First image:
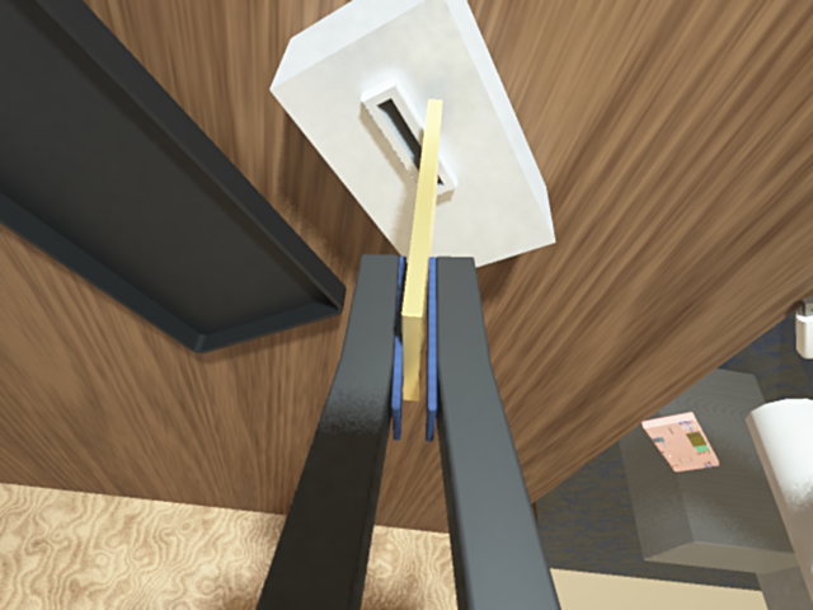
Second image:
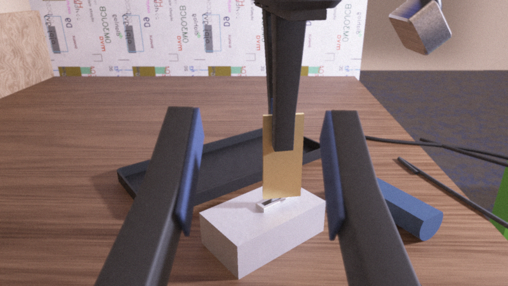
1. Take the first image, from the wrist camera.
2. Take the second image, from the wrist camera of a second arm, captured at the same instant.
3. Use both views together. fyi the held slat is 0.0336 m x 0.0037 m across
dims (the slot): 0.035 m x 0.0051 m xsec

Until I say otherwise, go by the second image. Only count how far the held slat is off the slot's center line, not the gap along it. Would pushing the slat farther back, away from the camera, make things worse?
No
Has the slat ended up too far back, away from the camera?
No
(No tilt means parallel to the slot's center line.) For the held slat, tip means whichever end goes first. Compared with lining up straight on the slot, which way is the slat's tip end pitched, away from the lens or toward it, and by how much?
Toward the lens, 2°
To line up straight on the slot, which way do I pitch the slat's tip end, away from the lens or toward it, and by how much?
Away from the lens, 2°
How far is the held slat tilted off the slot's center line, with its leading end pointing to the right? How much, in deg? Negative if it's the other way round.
0
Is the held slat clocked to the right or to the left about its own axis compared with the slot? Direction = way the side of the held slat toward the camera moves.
Left
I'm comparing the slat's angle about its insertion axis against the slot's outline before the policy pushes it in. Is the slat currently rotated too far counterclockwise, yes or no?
No.
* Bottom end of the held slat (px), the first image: (432, 151)
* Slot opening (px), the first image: (412, 147)
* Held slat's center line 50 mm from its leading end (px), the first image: (420, 273)
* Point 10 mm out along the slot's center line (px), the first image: (411, 167)
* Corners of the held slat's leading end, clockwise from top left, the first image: (428, 99), (442, 100), (436, 195), (425, 194)
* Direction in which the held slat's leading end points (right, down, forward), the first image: [0.09, -0.78, 0.62]
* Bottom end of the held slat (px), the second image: (281, 196)
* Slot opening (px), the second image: (277, 197)
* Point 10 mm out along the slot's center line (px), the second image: (277, 188)
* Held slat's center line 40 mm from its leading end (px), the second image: (282, 155)
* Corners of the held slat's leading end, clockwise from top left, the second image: (262, 197), (299, 194), (300, 196), (263, 199)
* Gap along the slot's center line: 4.7 mm
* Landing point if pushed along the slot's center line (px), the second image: (281, 201)
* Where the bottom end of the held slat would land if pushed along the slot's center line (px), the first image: (433, 142)
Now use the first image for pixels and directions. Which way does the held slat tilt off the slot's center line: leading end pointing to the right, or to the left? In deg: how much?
Right, 2 degrees
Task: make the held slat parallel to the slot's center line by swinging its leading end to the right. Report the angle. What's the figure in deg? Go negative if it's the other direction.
-2
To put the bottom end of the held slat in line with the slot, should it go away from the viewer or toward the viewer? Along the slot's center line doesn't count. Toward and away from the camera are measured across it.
Away
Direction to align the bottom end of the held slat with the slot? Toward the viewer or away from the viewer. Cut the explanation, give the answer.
Away
